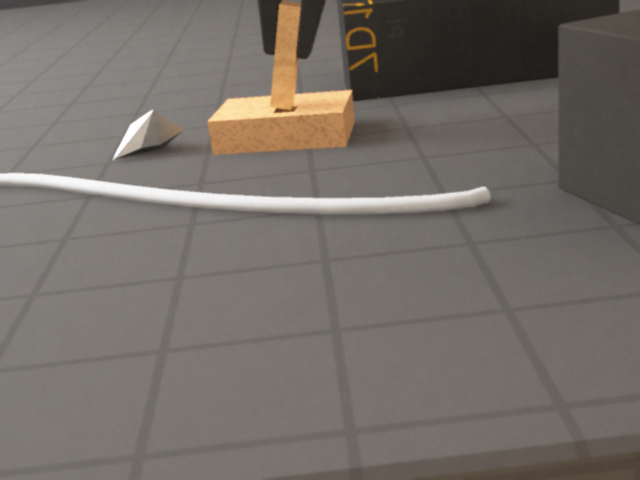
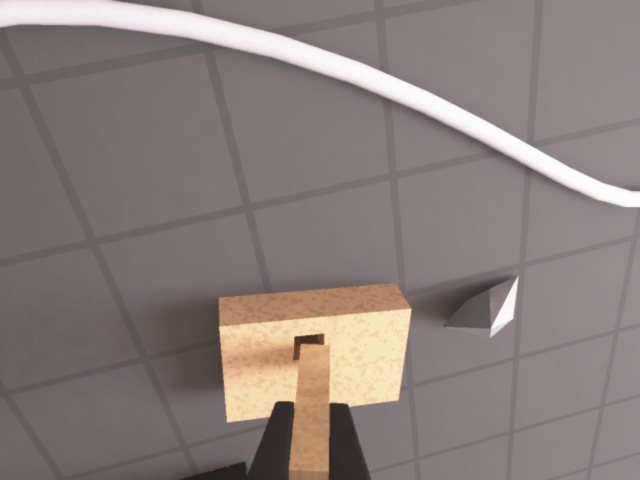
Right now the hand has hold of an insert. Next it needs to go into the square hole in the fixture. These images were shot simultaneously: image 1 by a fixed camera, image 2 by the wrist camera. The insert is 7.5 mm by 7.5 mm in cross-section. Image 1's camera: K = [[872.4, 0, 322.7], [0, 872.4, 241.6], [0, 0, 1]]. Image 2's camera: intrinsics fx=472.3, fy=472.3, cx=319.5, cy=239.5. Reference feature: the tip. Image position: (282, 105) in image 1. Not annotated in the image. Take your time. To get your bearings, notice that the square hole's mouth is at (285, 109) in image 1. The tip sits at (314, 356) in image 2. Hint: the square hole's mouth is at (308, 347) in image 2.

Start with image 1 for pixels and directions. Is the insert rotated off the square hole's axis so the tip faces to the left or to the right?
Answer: left
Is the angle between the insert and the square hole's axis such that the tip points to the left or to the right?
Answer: left
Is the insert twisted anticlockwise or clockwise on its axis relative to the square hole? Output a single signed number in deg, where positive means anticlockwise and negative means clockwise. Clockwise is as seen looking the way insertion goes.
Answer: 0
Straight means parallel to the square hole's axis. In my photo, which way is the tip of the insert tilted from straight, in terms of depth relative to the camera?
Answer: Away from the camera
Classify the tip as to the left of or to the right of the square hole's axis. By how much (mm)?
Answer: left, 1.0 mm
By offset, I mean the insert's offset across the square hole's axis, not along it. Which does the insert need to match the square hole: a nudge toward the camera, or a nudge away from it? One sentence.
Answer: It needs a nudge toward the camera.
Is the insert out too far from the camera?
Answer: Yes
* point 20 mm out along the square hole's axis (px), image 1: (278, 54)
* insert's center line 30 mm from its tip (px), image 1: (289, 23)
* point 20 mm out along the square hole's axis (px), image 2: (324, 405)
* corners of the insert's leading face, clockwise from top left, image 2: (300, 343), (330, 345), (328, 367), (300, 366)
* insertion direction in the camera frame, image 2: [-0.19, -0.45, 0.87]
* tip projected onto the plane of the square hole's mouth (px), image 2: (314, 353)
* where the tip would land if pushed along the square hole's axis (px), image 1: (282, 108)
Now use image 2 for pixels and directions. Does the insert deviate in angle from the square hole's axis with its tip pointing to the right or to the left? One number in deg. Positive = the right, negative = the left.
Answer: +12
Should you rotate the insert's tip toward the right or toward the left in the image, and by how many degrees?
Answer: Toward the left, 12°
